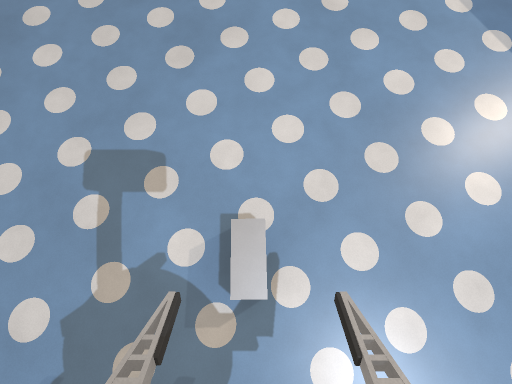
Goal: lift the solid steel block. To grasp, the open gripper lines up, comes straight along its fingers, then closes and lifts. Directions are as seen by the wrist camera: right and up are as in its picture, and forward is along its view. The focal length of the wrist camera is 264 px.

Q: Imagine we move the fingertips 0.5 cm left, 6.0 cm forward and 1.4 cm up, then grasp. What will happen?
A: It's held firmly, and lifts cleanly.

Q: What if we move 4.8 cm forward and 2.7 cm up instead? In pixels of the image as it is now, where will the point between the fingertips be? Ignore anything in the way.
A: (257, 224)

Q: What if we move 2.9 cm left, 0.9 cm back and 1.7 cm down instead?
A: (190, 344)

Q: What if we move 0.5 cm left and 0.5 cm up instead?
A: (246, 284)

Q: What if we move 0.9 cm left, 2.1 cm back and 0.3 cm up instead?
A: (235, 309)

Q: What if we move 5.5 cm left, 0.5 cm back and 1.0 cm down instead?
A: (133, 323)

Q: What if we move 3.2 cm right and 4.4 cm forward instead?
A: (308, 268)

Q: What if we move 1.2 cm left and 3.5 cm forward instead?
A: (236, 273)

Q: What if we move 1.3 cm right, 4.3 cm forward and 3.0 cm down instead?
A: (278, 316)
